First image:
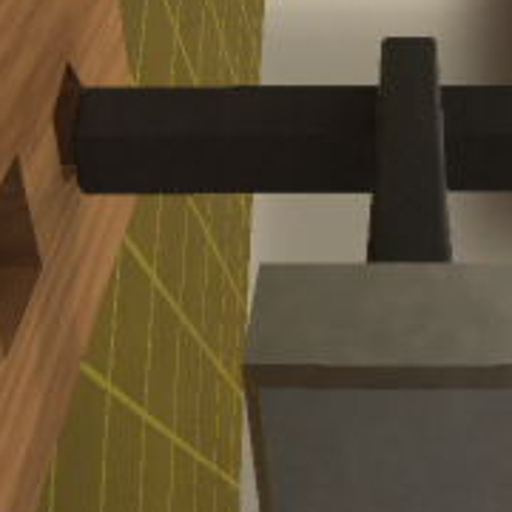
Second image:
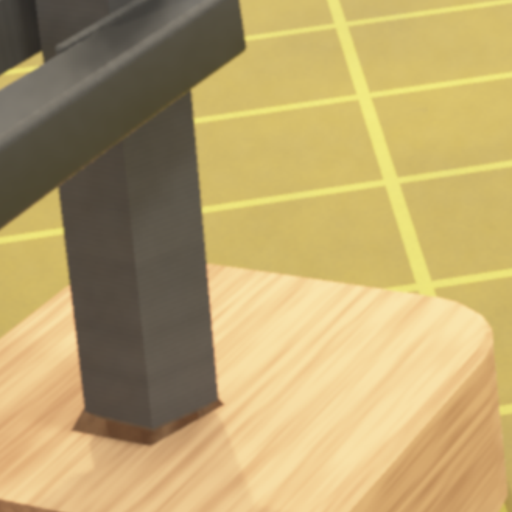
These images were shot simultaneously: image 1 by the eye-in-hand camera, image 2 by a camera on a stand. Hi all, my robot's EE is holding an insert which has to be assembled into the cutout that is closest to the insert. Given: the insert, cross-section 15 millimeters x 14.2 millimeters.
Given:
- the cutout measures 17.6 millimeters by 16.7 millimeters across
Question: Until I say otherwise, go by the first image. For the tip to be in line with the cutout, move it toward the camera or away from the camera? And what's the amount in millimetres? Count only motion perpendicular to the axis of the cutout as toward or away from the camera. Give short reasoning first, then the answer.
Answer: The first image: tip at (81, 142), cutout at (71, 124)
The second image: tip at (152, 403), cutout at (147, 405)
Let g be the gap along the axis, d the offset away from the first image's camera, and s the offset downward in the first image
s ≈ 2.6 mm
In the first image it looks 1.4 mm out along the axis: 0.96 g + 0.29 d = 1.4
In the second image it looks 0.7 mm across the axis (right is positive): 0.94 d + 0.34 s = 0.7
Solving: g = 1.5 mm, d = -0.2 mm
Final answer: 0.2 mm away

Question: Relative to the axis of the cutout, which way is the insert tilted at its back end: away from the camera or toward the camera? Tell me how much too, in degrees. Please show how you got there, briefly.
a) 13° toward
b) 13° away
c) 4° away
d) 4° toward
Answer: If it were straight, the insert would be seen about 74° from end-on
It's seen about 78° from end-on
Its back end leans 78 - 74 = 4° away from the camera, so its tip points toward the camera
Final answer: c

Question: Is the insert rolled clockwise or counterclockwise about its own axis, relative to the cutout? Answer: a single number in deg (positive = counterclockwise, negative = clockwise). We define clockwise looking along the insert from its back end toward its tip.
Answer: -2
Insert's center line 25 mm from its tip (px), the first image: (256, 141)
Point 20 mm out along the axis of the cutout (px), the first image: (208, 124)
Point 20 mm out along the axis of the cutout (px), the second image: (118, 250)
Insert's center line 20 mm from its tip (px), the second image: (136, 242)
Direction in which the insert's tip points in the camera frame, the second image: [0.03, 0.91, 0.41]
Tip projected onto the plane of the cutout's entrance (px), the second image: (154, 414)
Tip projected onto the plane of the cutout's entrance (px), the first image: (71, 142)

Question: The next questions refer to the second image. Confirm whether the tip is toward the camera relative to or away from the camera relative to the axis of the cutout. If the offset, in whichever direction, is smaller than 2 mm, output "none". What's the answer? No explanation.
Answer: Toward

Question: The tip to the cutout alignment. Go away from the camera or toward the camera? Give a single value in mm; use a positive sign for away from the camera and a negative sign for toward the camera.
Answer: 2.5
